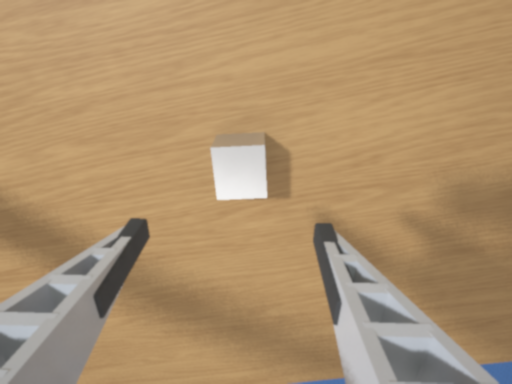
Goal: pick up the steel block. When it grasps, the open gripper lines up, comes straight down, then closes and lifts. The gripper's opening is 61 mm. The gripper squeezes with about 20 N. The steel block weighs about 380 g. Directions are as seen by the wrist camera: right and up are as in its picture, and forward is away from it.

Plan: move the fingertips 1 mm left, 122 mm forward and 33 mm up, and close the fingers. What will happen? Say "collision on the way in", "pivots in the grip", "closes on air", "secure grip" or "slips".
secure grip

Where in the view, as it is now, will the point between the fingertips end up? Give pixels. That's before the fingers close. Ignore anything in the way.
(243, 167)

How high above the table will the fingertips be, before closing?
13 mm

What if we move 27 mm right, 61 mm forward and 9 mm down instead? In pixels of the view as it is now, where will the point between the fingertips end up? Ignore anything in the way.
(286, 232)

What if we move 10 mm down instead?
(231, 257)

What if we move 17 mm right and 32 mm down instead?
(277, 316)

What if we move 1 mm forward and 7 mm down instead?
(231, 248)
